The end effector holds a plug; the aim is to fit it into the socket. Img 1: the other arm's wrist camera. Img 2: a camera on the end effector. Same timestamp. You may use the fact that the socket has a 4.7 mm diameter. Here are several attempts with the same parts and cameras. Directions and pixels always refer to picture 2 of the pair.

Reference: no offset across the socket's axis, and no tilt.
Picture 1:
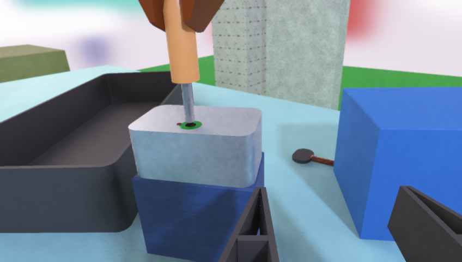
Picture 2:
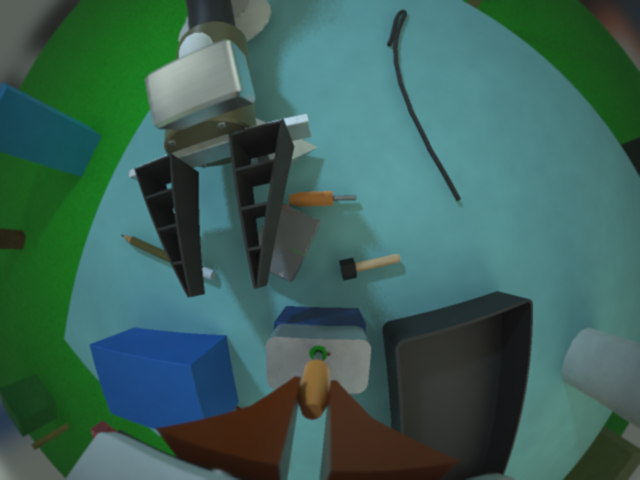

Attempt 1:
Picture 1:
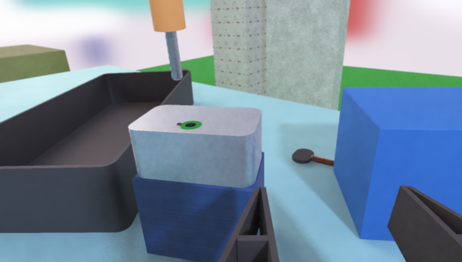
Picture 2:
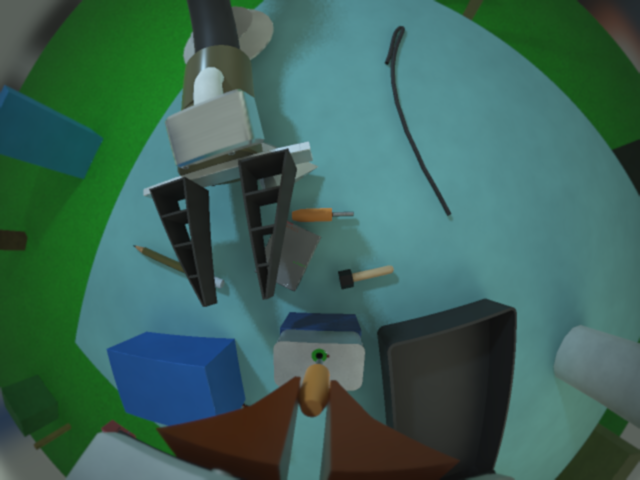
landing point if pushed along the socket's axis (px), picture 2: [321, 347]

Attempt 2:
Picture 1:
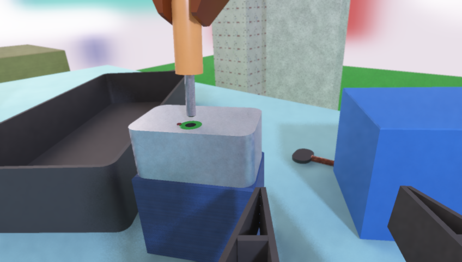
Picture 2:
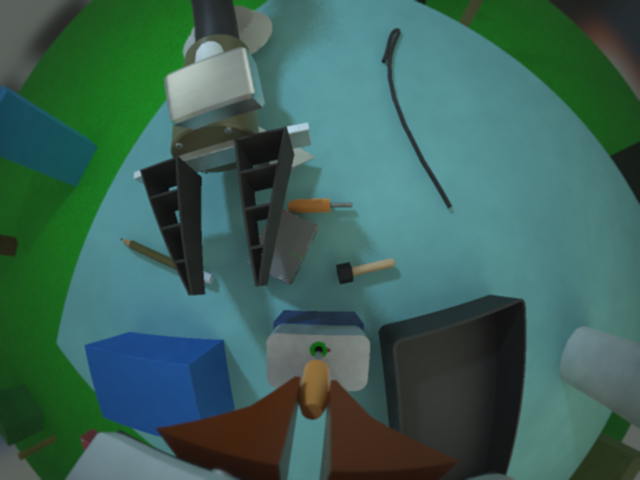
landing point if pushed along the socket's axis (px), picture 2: [318, 352]
